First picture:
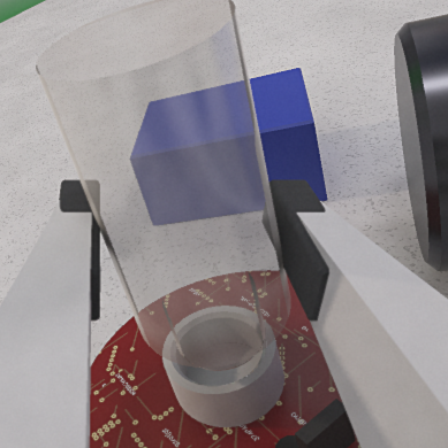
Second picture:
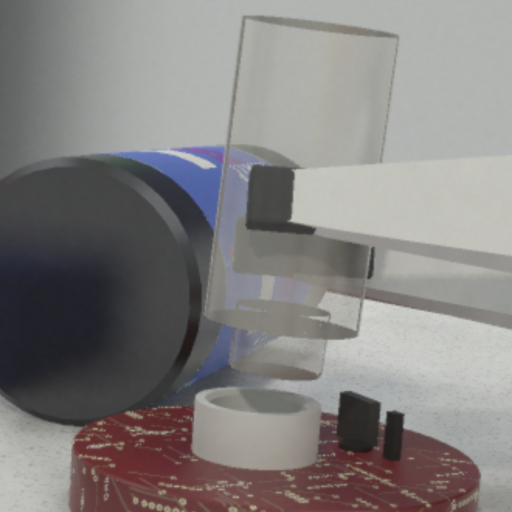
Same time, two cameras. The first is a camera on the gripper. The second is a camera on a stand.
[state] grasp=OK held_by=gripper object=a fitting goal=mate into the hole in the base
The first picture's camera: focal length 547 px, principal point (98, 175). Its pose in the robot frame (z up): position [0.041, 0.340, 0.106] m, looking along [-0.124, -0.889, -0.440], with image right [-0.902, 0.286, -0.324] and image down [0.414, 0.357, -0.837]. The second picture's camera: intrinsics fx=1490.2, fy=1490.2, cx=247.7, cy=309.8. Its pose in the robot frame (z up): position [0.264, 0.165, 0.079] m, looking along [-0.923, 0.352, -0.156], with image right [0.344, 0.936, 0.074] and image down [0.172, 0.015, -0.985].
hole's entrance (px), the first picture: (217, 346)
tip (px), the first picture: (220, 335)
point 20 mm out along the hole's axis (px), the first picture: (192, 270)
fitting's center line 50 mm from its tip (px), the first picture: (153, 107)
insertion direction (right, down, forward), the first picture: [0.32, 0.84, 0.44]
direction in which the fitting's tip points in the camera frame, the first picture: [0.31, 0.82, 0.49]
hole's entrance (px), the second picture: (258, 401)
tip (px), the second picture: (275, 371)
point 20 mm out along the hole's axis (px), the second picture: (267, 291)
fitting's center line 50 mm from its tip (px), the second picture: (312, 93)
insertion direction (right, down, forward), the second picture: [-0.07, 0.98, 0.16]
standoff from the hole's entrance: 5.4 mm
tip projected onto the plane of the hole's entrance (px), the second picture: (273, 400)
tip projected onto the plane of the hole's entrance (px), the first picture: (226, 354)

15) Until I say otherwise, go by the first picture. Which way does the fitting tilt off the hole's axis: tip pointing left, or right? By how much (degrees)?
left, 1 degree

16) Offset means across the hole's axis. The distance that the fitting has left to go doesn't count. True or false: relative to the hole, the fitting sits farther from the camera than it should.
False

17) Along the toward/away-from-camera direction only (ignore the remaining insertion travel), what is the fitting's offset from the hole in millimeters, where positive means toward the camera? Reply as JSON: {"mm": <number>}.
{"mm": 2.8}

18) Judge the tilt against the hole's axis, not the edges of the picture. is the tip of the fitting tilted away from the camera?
yes

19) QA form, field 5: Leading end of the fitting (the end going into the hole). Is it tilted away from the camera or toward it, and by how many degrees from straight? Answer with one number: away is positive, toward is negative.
3°
